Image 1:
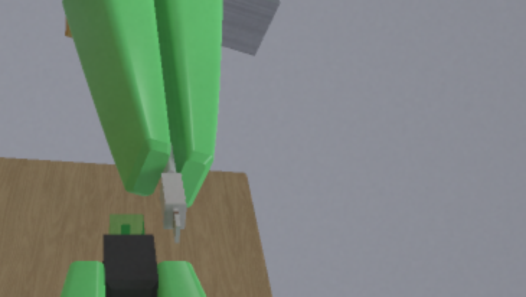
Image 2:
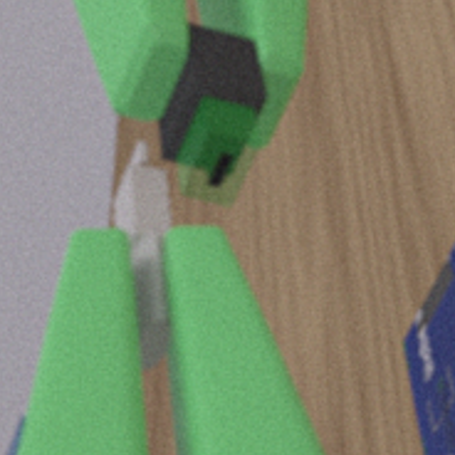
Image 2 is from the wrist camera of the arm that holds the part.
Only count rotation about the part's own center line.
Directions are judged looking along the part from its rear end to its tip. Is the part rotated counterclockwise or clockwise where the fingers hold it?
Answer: Clockwise
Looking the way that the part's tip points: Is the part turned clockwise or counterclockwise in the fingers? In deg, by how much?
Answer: Clockwise, 17.5°
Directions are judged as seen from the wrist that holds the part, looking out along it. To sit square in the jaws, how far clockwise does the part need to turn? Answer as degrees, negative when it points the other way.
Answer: -17.5
